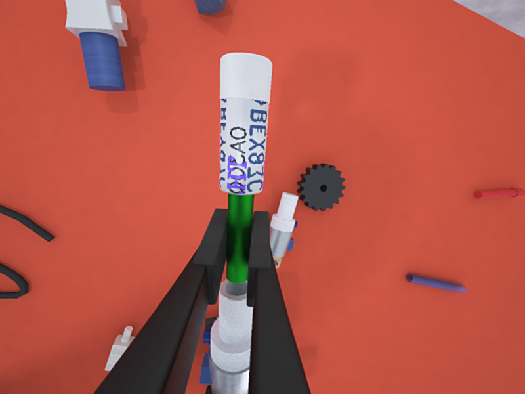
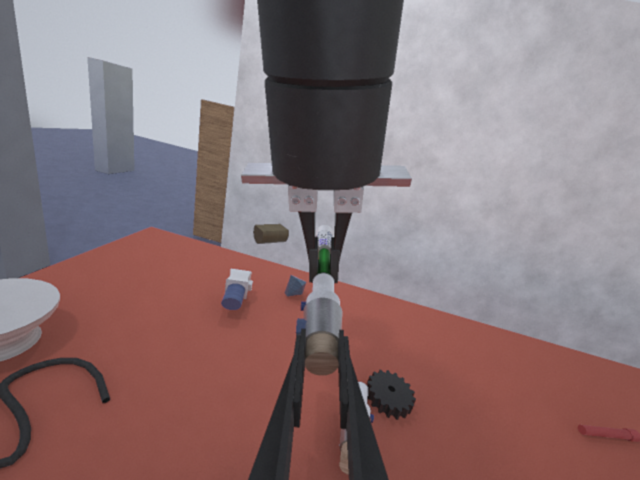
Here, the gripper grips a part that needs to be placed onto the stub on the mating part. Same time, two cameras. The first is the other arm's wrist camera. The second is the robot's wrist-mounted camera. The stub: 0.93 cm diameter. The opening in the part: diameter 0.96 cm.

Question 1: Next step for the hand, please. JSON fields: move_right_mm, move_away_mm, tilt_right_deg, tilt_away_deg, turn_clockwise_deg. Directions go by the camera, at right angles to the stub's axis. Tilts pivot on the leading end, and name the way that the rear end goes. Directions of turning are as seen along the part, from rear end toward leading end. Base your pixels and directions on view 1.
{"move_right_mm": 0.0, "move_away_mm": 0.0, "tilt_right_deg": 0, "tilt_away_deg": 0, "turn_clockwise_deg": 0}
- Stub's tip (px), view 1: (237, 275)
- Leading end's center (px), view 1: (237, 287)
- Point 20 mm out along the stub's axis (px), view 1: (236, 316)
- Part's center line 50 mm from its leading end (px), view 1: (233, 376)
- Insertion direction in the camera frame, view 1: [0.07, -0.96, -0.29]
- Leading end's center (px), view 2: (323, 282)
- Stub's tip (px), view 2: (323, 277)
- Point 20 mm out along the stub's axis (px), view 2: (323, 294)
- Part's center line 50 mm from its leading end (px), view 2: (322, 335)
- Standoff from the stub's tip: 5.6 mm
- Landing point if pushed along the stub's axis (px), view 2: (323, 277)
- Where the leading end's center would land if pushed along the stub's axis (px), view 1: (237, 275)
